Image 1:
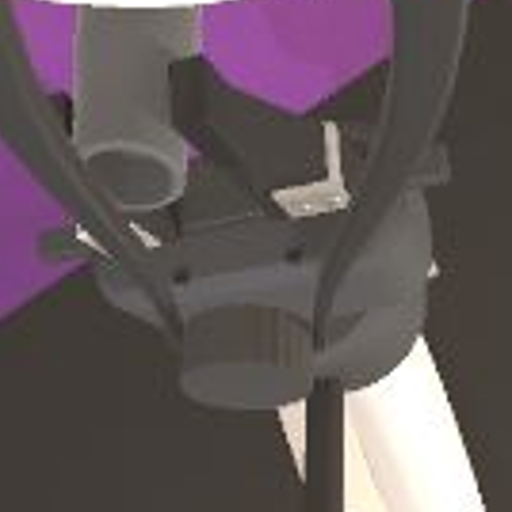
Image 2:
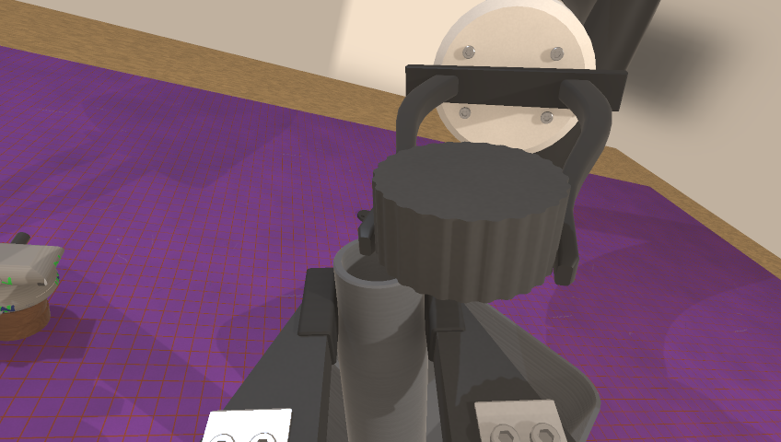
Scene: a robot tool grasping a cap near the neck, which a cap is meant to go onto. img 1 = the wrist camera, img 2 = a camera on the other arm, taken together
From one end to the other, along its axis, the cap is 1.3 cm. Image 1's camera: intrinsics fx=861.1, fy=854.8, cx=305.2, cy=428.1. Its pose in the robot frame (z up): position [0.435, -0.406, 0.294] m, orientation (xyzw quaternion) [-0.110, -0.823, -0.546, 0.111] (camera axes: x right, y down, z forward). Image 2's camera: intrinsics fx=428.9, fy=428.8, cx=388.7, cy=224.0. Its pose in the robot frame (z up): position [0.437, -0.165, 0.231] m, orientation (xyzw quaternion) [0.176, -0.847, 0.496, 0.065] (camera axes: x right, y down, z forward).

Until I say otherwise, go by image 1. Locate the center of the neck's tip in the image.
(127, 179)
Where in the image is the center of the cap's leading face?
(248, 333)
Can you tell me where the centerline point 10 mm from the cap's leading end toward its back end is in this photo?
(247, 373)
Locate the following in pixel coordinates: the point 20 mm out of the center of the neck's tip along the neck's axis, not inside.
(121, 261)
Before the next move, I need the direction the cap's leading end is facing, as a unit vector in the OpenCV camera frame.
[0.00, -0.94, 0.33]
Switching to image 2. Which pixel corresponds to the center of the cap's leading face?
(462, 245)
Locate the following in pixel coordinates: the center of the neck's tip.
(379, 258)
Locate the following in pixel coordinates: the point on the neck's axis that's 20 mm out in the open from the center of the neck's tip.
(376, 190)
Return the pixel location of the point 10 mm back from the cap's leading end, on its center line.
(466, 193)
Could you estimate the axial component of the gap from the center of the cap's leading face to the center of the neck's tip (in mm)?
24.3
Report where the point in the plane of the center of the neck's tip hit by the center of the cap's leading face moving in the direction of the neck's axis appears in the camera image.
(455, 346)
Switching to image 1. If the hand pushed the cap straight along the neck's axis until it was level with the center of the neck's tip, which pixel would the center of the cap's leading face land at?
(250, 243)
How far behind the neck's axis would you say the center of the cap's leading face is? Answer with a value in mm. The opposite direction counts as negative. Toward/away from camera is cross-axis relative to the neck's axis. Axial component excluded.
21.8
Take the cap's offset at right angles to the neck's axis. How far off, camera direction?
21.8 mm too far from the camera.
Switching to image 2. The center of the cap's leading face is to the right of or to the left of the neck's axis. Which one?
right
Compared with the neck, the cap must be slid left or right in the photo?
Left
